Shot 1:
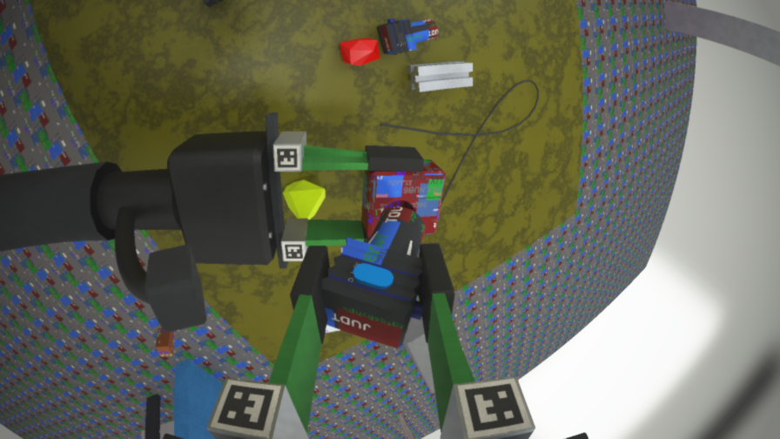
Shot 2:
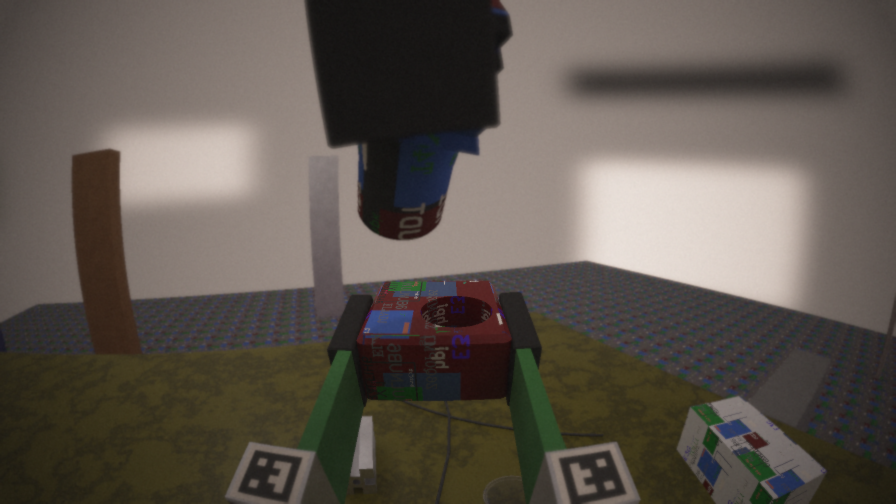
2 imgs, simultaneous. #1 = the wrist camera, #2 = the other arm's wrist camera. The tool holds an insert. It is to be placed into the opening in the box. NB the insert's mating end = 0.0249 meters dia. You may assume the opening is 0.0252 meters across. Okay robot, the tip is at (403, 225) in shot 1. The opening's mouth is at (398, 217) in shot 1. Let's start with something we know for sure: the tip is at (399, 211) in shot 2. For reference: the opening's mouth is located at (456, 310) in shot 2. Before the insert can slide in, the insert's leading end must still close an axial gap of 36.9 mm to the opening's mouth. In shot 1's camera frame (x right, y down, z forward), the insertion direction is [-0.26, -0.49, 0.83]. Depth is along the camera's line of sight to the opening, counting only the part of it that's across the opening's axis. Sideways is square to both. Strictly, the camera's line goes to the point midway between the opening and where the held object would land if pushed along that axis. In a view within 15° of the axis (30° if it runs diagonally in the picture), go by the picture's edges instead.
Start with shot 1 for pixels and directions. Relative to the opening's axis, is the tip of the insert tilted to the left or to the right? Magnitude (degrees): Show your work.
Tip at (403, 225)
50 mm back along its center line: (371, 297)
If it were straight, that would be at (438, 286)
The difference has a component of 64.3 px to the left
At about 2.39 px/mm, that's 64.3 / 2.39 = 26.9 mm
Its tail end leans asin(26.9 / 50) = 33° that way, so its tip points to the right
Answer: Right, 33°
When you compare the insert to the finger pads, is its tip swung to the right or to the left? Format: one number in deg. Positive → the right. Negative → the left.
19
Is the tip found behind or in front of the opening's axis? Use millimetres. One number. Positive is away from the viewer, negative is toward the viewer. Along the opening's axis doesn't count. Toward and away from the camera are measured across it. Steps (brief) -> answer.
Shot 1: tip at (403, 225), opening at (398, 217)
Shot 2: tip at (399, 211), opening at (456, 310)
Let g be the gap along the axis, d the offset away from shot 1's camera, and s the offset to the right in shot 1
s ≈ 0.3 mm
In shot 1 it looks 4.9 mm out along the axis: 0.56 g + 0.83 d = 4.9
In shot 2 it looks 28.8 mm out along the axis: 0.9 g + 0.23 d + 0.36 s = 28.8
Solving: g = 36.7 mm, d = -18.9 mm
Answer: -18.9
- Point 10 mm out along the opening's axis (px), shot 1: (402, 225)
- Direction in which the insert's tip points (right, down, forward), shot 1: [0.29, -0.61, 0.74]
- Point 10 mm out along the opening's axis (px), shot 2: (456, 283)
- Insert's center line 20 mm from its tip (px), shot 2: (406, 154)
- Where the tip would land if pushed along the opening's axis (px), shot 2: (406, 324)
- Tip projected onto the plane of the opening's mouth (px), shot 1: (385, 195)
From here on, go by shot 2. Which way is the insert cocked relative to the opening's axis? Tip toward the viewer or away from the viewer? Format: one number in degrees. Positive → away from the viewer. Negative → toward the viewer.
32
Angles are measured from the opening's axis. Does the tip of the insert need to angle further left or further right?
Further right
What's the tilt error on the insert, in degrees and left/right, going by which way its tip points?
9° left
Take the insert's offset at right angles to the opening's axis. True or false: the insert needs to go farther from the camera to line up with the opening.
True
